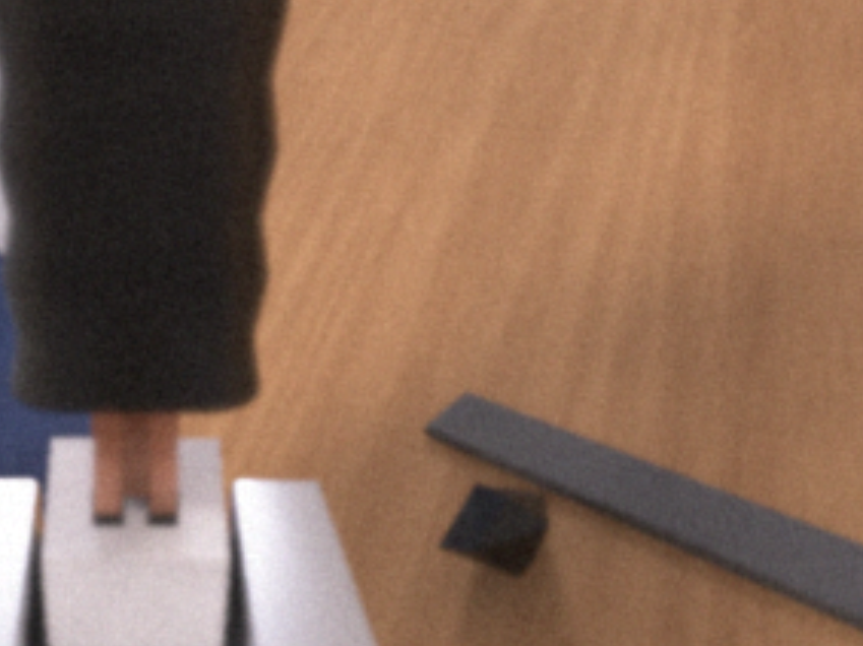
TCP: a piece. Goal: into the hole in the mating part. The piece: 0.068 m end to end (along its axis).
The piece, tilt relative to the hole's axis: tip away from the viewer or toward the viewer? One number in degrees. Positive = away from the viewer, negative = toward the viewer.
-6

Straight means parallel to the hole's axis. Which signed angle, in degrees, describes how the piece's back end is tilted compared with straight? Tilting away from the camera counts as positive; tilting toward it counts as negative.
+6°

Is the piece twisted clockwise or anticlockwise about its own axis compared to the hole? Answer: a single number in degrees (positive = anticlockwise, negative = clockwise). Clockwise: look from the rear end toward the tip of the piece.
0

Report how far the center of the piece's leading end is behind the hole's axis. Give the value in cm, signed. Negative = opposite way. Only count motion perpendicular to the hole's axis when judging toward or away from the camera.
0.01
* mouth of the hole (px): (135, 495)
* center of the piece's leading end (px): (135, 490)
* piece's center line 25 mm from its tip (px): (135, 100)
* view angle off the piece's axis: 53°

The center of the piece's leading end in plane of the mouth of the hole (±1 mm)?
yes
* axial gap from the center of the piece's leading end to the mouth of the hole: 0.04 cm
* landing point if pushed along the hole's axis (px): (135, 494)
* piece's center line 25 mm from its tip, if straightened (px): (135, 121)
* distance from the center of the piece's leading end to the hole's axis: 0.01 cm
